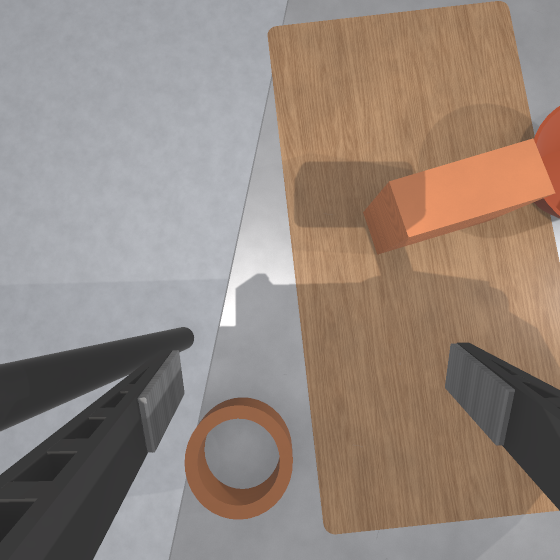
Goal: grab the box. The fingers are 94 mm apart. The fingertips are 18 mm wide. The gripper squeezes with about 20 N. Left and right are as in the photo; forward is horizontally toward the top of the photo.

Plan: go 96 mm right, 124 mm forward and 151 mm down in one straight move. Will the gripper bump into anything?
Yes
